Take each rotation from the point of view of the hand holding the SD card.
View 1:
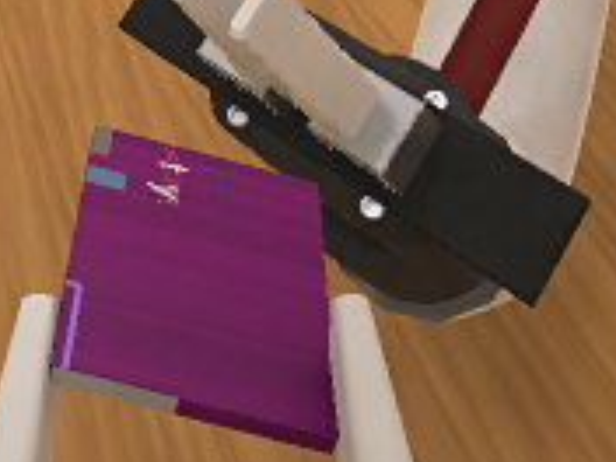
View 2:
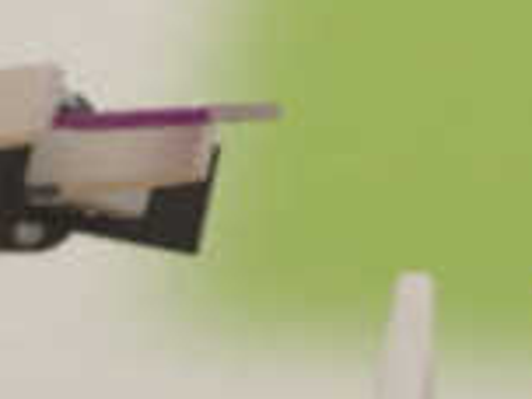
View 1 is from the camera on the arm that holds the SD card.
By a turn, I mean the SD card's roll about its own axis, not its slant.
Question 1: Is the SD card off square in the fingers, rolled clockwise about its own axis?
Yes
